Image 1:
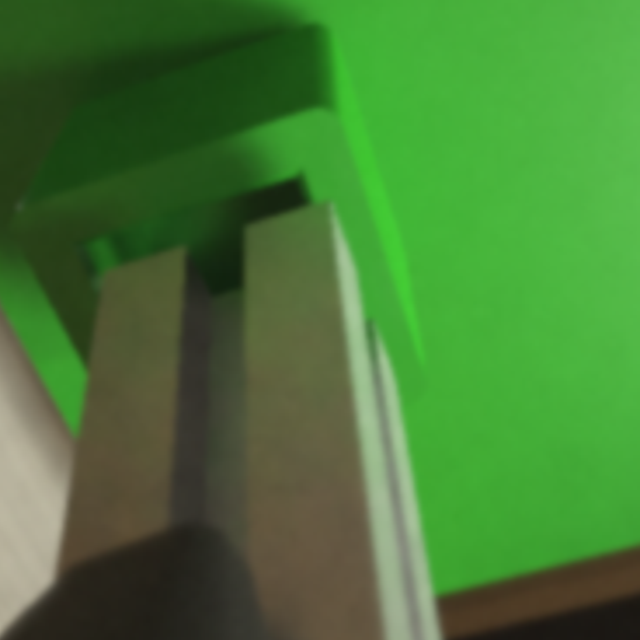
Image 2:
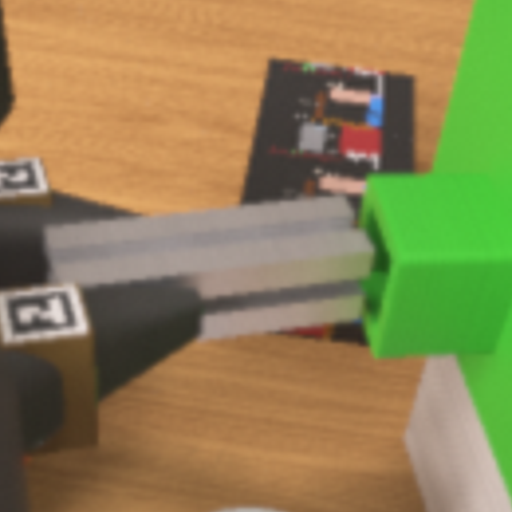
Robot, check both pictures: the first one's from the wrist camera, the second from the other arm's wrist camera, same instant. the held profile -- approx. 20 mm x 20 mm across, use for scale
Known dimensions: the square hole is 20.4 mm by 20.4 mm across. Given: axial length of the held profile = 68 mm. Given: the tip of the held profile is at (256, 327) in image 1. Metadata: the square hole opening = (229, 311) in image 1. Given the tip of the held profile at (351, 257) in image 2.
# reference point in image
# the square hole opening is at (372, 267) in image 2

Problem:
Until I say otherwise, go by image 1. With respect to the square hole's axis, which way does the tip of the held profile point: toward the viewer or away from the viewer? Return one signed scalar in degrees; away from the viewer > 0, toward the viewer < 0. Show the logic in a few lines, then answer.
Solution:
If it were straight, the held profile would be seen about 29° from end-on
It's seen about 36° from end-on
Its tail end leans 36 - 29 = 7° away from the viewer, so its tip points toward the viewer
So: -7
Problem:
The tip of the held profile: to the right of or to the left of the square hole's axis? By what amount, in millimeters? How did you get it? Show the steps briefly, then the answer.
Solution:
Tip at (256, 327), square hole at (229, 311)
Gap along the axis ≈ 5.4 mm
Pushed straight in, it lands at (259, 299)
Its miss has a component of 28.3 px to the right
Scale that way ≈ 10.76 px/mm
Offset = 28.3 / 10.76 = 2.6 mm
So: 2.6 mm right
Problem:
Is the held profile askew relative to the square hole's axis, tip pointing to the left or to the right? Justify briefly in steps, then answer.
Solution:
Tip at (256, 327)
30 mm back along its center line: (263, 592)
If it were straight, that would be at (239, 552)
The difference has a component of 28.9 px to the right
At about 14.99 px/mm, that's 28.9 / 14.99 = 1.9 mm
Its tail end leans asin(1.9 / 30) = 4° that way, so its tip points to the left
So: left
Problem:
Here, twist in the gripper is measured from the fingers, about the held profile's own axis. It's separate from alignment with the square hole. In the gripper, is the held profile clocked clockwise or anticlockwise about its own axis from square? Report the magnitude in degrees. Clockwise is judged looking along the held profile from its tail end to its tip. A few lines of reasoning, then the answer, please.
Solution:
Across its tip, its midline runs from (152, 359) to (364, 295)
Square in the fingers, that would run from (159, 368) to (359, 284)
So it's rolled about 7° clockwise
So: 7° clockwise
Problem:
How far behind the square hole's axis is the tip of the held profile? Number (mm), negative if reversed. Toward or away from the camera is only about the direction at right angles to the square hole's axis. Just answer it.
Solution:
-1.6
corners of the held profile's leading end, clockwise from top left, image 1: (104, 271), (329, 199), (394, 378), (195, 436)
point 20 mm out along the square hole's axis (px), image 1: (214, 433)
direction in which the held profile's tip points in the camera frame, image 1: [-0.06, -0.66, 0.75]
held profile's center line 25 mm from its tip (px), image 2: (245, 270)
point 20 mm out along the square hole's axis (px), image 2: (286, 270)
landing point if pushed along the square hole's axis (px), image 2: (374, 256)
